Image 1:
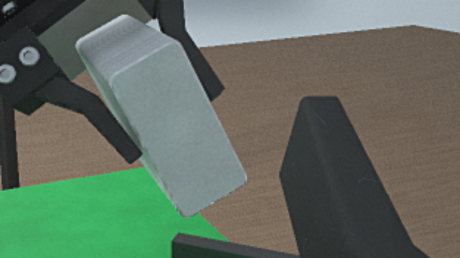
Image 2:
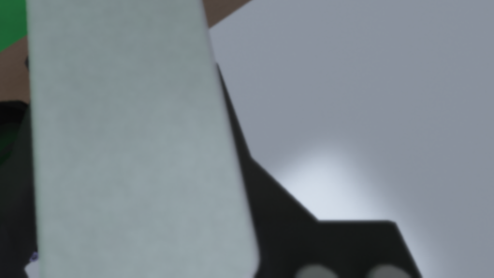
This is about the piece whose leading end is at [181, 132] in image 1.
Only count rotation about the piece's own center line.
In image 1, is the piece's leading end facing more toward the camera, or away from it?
toward

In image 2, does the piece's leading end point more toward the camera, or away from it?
away

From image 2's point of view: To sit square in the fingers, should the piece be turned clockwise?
yes
